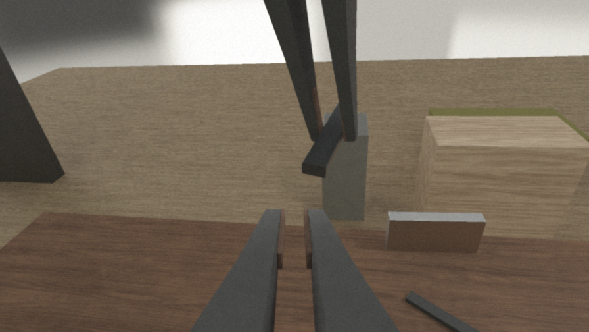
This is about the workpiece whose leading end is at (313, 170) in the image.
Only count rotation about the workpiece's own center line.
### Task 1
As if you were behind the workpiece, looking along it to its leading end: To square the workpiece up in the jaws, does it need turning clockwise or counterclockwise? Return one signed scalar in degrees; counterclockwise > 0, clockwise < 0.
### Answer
-12
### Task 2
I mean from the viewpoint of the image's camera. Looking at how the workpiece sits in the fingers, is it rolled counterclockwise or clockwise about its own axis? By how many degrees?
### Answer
12° clockwise
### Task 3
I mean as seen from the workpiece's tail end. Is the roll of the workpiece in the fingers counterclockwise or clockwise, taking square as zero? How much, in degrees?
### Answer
12° counterclockwise
